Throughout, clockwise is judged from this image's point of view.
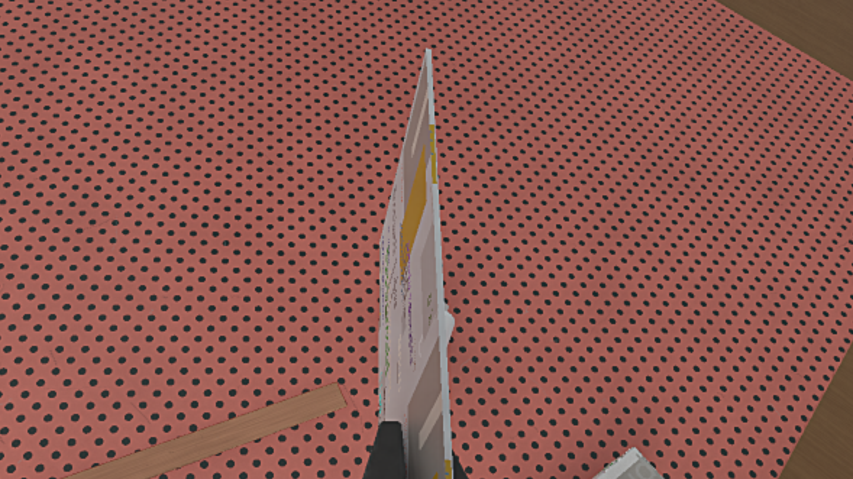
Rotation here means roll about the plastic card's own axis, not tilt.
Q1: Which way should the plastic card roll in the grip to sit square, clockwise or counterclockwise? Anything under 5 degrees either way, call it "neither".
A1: Counterclockwise
